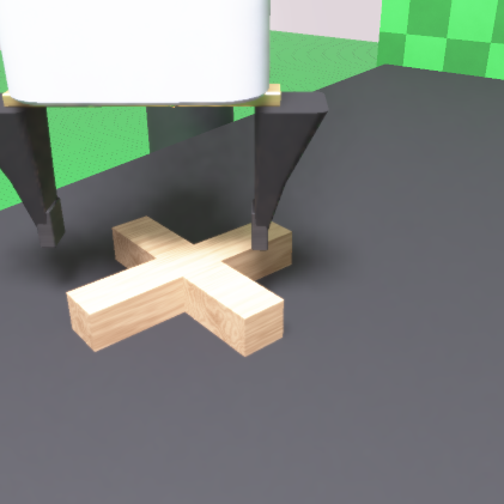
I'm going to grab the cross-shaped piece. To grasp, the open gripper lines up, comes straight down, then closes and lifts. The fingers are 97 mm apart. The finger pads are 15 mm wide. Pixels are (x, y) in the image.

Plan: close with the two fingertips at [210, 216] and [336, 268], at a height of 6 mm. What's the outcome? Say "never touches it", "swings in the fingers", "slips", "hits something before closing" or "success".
success
